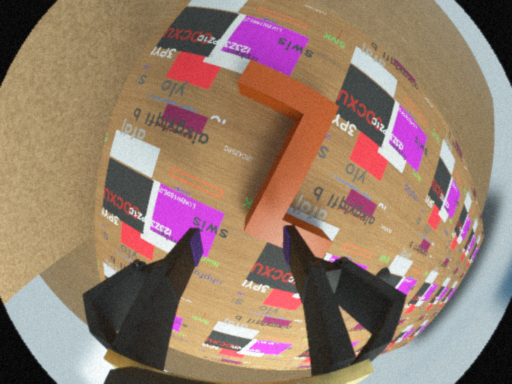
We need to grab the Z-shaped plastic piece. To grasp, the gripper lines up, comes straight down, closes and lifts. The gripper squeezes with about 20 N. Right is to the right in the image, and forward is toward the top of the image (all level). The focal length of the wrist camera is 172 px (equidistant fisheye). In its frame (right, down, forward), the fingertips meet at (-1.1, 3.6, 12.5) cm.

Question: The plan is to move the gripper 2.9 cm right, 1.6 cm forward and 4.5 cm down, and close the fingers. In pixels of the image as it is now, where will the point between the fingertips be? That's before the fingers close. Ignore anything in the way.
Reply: (273, 202)

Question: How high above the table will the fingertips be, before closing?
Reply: 2.4 cm

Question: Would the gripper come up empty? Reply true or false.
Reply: false

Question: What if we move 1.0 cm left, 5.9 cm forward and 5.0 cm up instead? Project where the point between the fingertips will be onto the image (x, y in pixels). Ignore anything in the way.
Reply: (203, 165)

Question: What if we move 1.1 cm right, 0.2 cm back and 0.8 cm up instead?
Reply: (256, 247)
